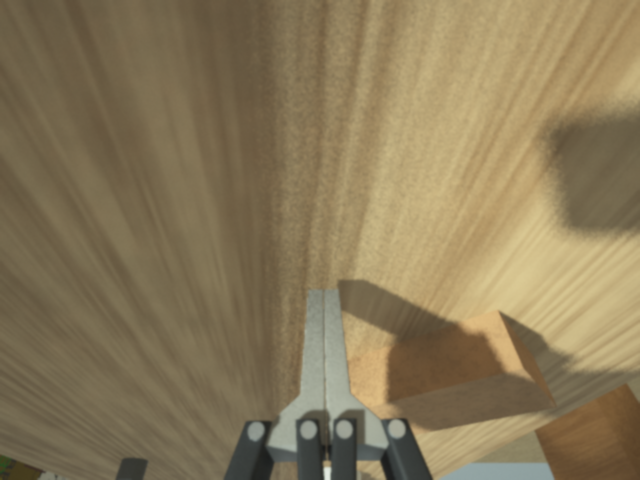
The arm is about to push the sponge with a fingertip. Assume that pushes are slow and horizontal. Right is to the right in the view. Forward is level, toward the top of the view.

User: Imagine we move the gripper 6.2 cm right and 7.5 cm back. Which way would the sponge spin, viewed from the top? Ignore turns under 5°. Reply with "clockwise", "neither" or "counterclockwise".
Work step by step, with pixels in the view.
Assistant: The push goes from [323, 305] to [428, 374].
In the view, it goes mostly right.
The center of mass is at [435, 385]. Projected to the push's height, it's at [434, 381].
The push's line passes through the center of mass.
Pushing right, through the center of mass, slides it with almost no turn.
Answer: neither
